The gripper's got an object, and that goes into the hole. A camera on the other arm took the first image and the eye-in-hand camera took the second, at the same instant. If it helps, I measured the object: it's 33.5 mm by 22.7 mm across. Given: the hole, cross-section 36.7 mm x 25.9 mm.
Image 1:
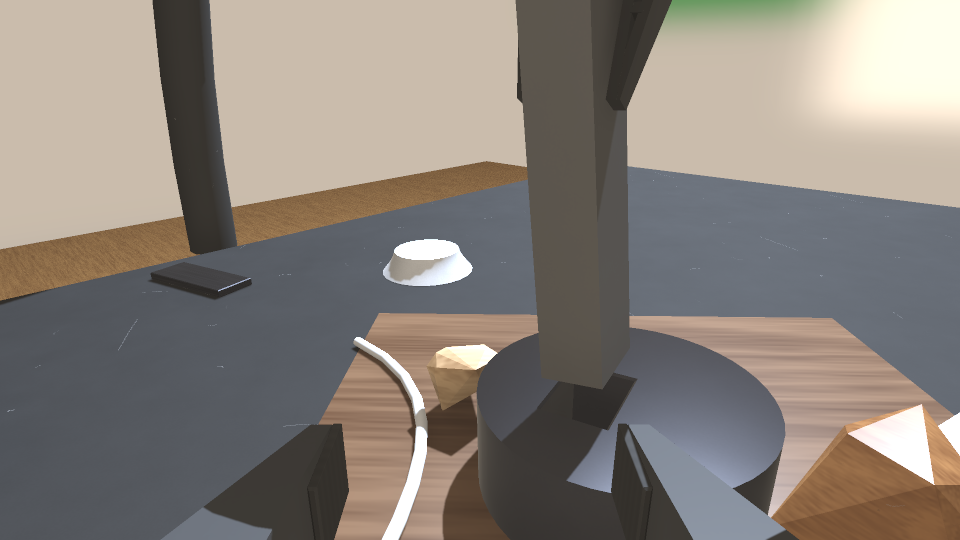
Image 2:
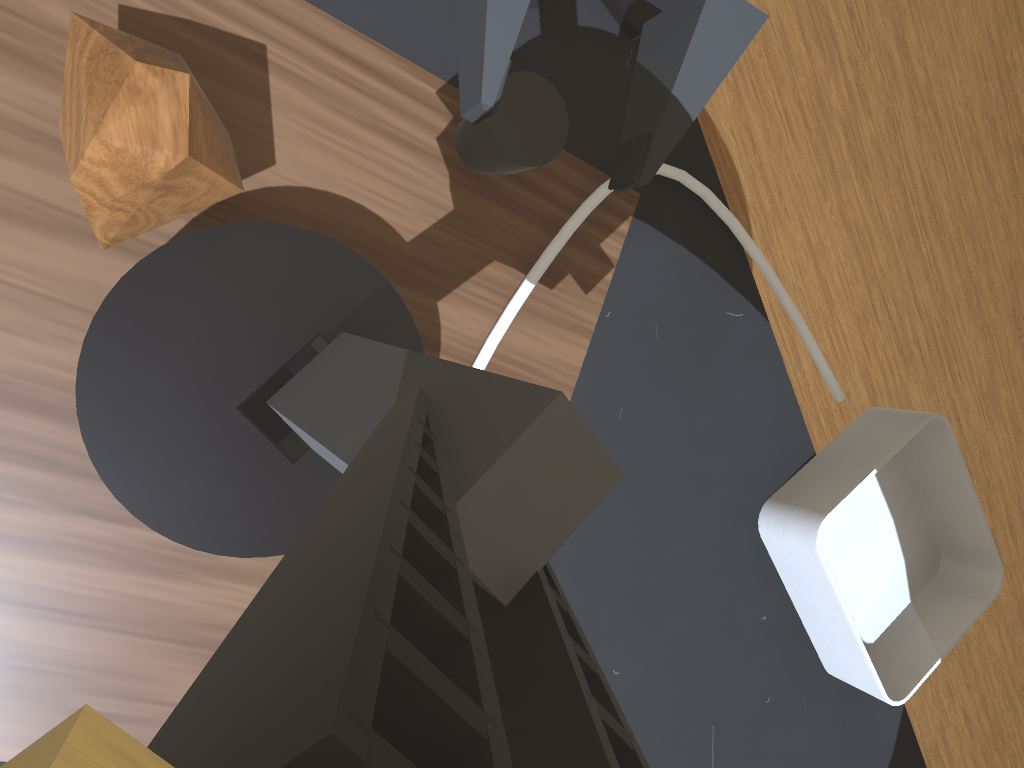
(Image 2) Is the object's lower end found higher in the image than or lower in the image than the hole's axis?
Higher

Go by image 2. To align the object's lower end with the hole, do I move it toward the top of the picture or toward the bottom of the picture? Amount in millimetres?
Down, 3.4 mm

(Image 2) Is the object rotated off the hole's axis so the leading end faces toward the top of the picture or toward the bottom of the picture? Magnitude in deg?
Up, 4°
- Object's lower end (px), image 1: [587, 362]
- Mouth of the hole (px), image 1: [589, 392]
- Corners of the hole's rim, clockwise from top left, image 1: [575, 363], [634, 379], [606, 428], [540, 407]
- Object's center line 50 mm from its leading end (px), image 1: [582, 233]
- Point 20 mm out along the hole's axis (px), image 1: [592, 348]
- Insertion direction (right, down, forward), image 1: [0.02, 0.94, 0.35]
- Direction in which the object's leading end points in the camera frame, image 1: [0.10, 0.95, 0.30]
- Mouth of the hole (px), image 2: [307, 397]
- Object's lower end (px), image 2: [328, 391]
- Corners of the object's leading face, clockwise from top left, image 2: [265, 402], [342, 332], [385, 380], [313, 450]
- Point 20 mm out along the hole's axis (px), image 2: [319, 402]
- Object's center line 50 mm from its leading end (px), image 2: [378, 417]
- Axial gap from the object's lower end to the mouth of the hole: 16.5 mm
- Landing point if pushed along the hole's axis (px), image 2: [317, 387]
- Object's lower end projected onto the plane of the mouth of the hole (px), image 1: [585, 399]
